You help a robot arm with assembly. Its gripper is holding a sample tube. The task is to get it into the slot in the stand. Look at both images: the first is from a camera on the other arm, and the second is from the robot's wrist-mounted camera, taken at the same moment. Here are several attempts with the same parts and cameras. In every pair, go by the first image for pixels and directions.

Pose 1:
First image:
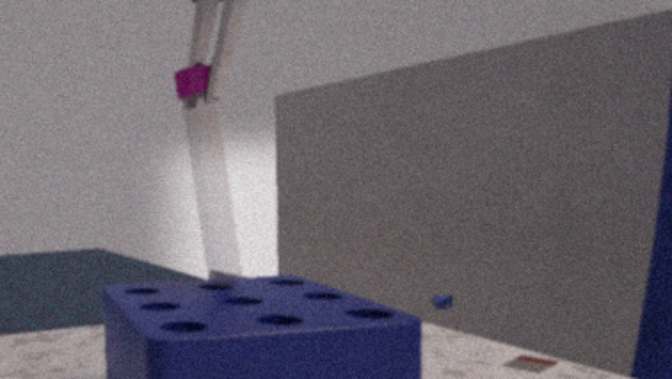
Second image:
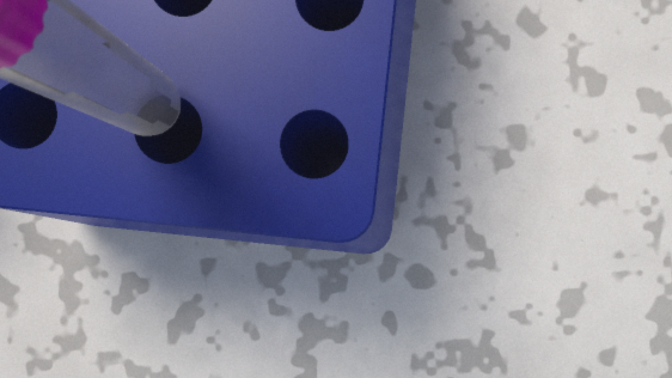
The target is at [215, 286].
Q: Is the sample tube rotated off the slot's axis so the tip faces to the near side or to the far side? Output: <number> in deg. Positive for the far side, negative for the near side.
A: -1
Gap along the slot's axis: 0.000 m

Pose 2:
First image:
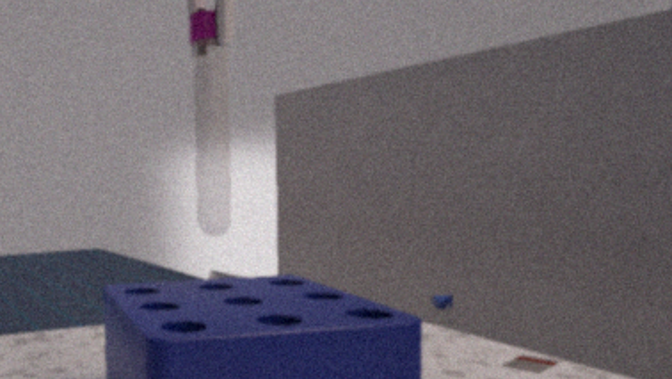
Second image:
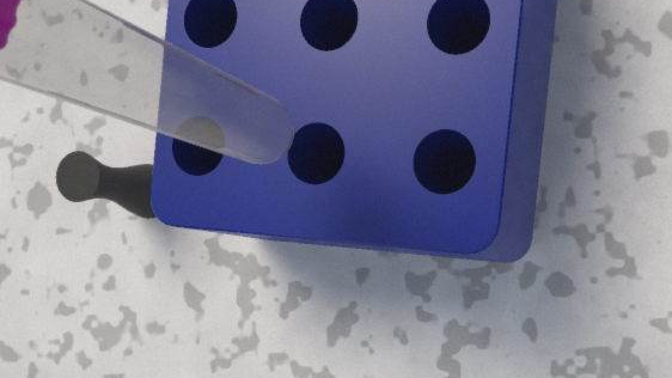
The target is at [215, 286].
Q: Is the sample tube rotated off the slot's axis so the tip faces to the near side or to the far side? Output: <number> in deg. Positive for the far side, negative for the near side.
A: 0
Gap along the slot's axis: 0.024 m

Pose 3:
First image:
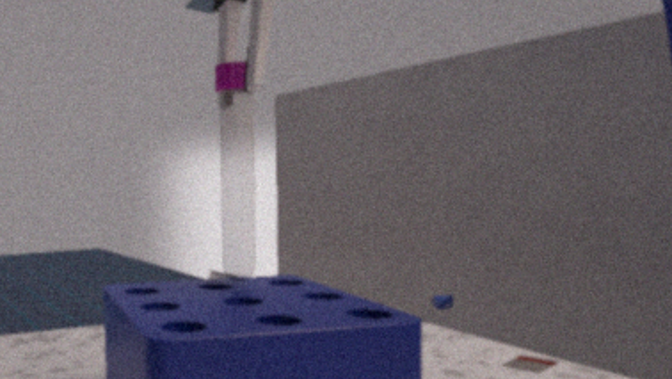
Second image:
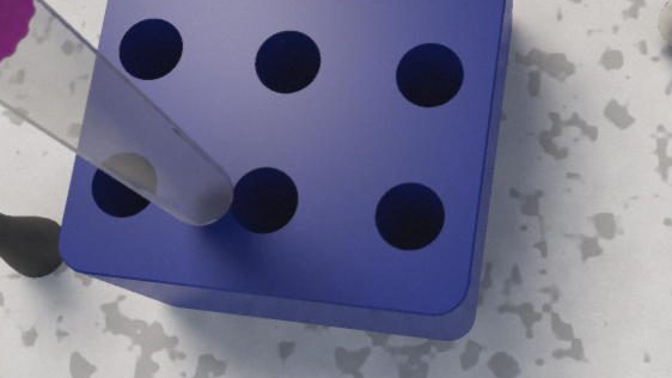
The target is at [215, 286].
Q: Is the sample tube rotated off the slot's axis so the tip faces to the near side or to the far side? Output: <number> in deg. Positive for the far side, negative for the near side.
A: 0
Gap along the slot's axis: 0.002 m

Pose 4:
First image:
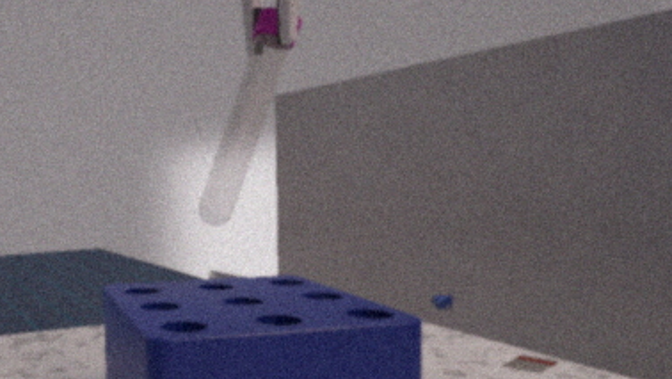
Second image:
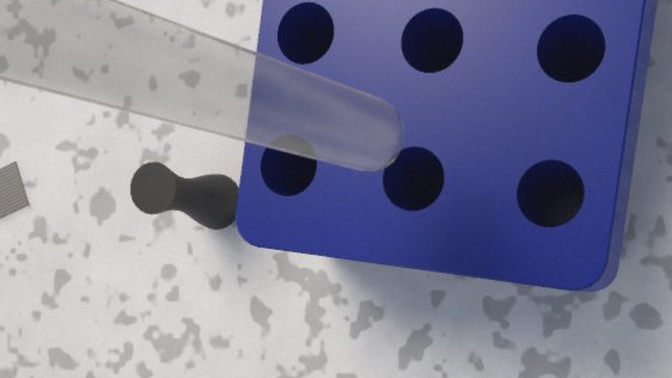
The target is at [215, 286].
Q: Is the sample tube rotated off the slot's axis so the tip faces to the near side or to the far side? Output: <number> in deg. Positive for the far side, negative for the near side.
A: -7
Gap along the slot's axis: 0.029 m
